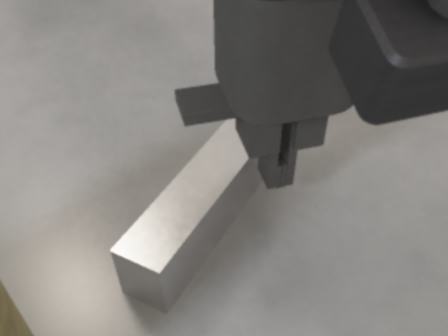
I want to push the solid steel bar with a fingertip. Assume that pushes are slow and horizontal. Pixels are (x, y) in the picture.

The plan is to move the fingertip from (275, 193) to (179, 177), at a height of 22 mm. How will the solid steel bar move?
It slides, and turns counterclockwise by about 30° (seen from above).
